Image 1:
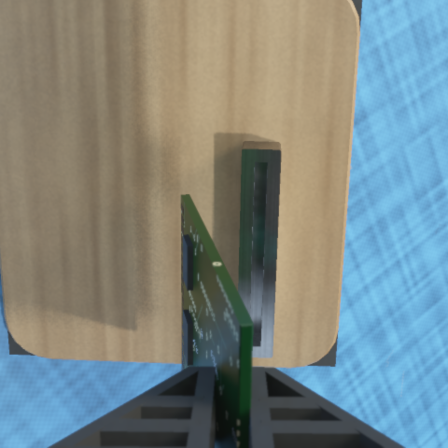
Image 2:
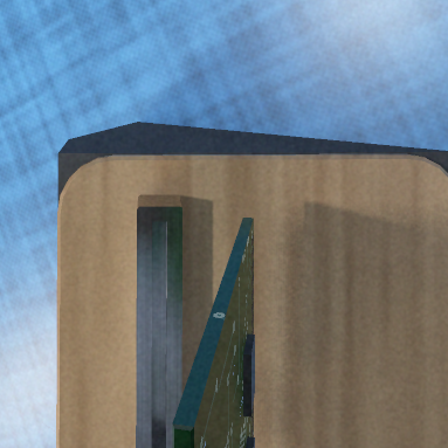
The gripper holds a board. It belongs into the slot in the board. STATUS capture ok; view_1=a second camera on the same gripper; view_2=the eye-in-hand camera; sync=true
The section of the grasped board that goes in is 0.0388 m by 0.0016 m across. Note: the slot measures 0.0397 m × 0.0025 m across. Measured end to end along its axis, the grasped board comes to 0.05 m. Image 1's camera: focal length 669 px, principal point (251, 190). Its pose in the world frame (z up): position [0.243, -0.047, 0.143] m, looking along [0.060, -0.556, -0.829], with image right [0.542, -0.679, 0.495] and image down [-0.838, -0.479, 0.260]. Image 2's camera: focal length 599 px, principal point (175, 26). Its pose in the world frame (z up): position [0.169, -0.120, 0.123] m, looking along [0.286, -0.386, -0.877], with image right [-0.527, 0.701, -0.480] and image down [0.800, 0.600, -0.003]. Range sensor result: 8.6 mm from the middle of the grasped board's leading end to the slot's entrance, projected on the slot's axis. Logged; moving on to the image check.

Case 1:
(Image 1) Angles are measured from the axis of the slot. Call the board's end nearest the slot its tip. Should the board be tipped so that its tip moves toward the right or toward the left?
Its tip should move toward the right.

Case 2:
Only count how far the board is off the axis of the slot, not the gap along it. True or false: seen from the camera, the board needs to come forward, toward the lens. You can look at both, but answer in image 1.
True

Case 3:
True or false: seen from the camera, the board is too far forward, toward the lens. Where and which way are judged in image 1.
False

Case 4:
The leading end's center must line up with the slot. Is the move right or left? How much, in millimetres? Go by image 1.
Right, 13.0 mm

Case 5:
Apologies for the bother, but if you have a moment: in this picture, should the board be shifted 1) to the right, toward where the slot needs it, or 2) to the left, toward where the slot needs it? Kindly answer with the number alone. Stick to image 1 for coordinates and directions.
1

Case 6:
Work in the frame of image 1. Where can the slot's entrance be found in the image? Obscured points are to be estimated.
(257, 258)

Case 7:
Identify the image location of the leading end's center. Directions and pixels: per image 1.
(185, 291)

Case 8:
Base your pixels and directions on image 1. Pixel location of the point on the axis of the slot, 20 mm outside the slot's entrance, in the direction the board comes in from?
(256, 302)

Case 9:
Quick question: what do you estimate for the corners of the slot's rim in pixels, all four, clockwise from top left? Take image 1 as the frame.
(254, 162), (267, 162), (260, 346), (248, 346)

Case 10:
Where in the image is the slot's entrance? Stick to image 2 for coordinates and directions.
(159, 340)

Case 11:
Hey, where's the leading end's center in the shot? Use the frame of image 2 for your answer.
(248, 343)

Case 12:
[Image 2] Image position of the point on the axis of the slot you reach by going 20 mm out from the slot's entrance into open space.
(161, 419)

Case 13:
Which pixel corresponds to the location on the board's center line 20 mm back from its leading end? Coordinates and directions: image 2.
(232, 428)

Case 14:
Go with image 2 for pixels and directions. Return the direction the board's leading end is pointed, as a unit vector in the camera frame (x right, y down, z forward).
[0.21, 0.01, 0.98]

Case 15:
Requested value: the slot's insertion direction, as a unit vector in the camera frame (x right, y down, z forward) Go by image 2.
[-0.04, 0.00, 1.00]

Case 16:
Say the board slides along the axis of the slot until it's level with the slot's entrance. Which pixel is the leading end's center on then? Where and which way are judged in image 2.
(240, 316)

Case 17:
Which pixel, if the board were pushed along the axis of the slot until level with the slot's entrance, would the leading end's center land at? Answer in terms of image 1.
(190, 273)

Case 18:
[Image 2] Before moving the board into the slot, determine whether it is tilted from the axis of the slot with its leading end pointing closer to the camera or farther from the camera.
Farther
